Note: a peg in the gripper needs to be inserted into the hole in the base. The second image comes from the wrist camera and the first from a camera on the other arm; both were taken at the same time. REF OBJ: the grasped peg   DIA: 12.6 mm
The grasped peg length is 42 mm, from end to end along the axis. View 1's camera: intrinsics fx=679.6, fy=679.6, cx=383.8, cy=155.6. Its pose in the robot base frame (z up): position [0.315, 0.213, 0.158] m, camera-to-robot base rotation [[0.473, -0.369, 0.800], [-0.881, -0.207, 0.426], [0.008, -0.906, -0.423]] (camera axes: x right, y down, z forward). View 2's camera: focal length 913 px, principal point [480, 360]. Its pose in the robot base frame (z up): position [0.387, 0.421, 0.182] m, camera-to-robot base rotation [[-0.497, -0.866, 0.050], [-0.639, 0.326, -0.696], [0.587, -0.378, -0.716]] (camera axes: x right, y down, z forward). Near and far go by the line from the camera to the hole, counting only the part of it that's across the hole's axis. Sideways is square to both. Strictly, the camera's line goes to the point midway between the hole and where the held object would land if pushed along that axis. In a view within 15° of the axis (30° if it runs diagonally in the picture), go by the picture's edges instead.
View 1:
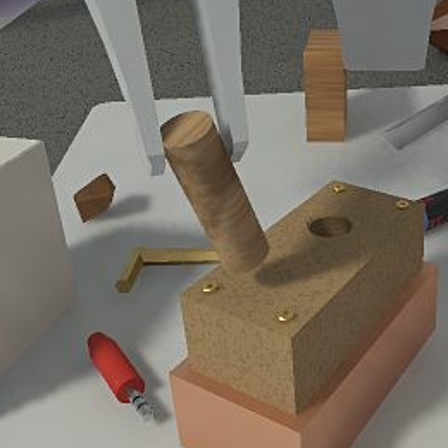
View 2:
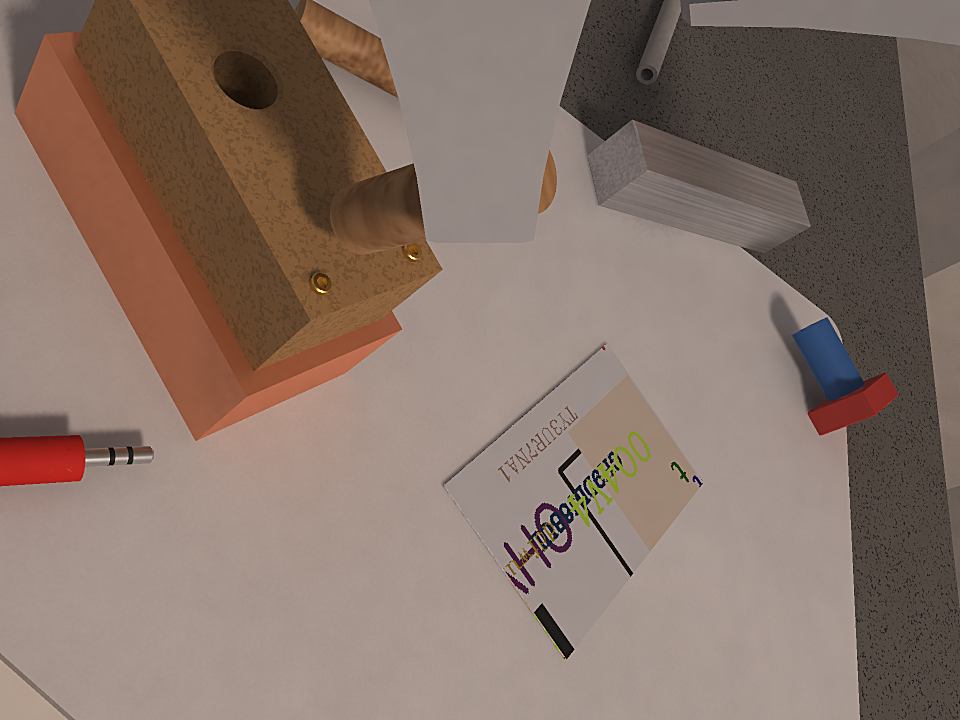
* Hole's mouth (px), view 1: [330, 224]
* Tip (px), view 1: [245, 253]
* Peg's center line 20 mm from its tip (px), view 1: [218, 198]
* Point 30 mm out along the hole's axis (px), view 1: [328, 133]
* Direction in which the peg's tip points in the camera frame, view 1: [0.19, 0.74, 0.64]
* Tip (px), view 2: [359, 219]
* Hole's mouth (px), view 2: [248, 77]
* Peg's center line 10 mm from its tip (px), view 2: [394, 209]
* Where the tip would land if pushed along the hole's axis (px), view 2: [333, 245]
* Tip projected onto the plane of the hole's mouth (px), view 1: [248, 285]
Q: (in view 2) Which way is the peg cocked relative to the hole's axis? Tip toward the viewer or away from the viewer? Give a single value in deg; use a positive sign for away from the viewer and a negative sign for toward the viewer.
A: 12
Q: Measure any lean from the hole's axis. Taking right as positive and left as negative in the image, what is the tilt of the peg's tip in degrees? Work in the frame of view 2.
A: -16°
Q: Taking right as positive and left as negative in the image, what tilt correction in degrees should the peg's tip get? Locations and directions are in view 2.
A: 16°
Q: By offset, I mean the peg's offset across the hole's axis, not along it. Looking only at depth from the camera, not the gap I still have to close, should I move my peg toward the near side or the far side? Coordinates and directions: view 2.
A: Toward the far side.
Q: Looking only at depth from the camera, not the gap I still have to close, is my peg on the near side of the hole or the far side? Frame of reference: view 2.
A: It's on the near side.
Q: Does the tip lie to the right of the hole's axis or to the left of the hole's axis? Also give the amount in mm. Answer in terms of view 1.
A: Left, 23.9 mm
